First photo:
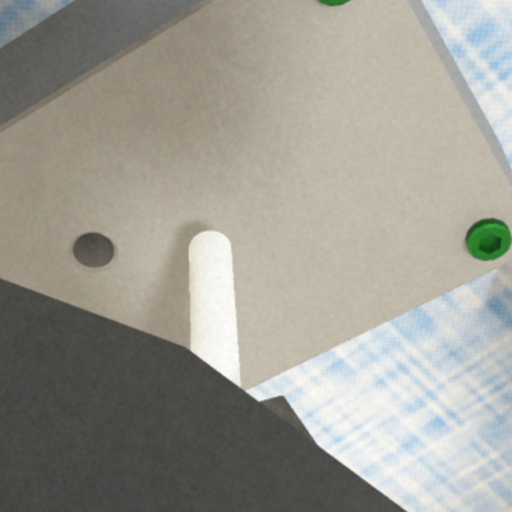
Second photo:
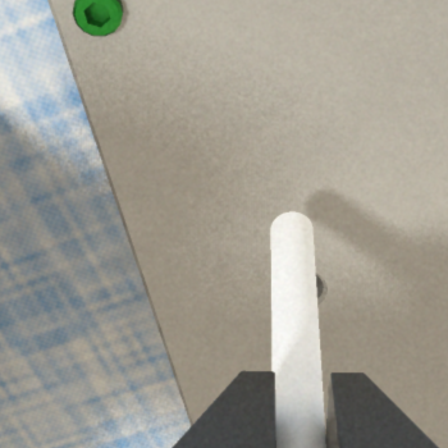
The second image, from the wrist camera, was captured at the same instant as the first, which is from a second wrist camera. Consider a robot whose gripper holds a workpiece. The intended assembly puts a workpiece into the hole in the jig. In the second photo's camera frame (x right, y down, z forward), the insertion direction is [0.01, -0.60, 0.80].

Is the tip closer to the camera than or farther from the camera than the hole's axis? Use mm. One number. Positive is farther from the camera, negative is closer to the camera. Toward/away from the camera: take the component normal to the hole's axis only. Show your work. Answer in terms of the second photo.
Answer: The second photo: tip at (291, 228), hole at (303, 290)
The first photo: tip at (209, 246), hole at (93, 252)
Let g be the gap along the axis, d the offset away from the second photo's camera, and s the offset to the right in the second photo
s ≈ -1.2 mm
In the second photo it looks -7.3 mm out along the axis: 0.59 g + 0.81 d + 0.01 s = -7.3
In the first photo it looks 13.5 mm across the axis (right is positive): -0.86 d + 0.51 s = 13.5
Solving: g = 10.2 mm, d = -16.4 mm
=> -16.4
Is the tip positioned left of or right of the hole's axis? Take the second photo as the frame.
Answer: left
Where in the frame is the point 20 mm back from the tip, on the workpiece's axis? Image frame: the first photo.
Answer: (214, 352)
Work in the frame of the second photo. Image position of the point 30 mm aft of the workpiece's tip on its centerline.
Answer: (297, 394)
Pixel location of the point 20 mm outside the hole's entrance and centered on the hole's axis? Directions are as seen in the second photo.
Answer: (306, 388)
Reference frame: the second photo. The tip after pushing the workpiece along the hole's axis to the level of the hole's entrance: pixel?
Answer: (290, 183)
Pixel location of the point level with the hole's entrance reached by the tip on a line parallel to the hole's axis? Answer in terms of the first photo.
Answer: (208, 201)
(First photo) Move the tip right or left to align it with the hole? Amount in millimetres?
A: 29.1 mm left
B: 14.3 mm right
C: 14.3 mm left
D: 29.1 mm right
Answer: C
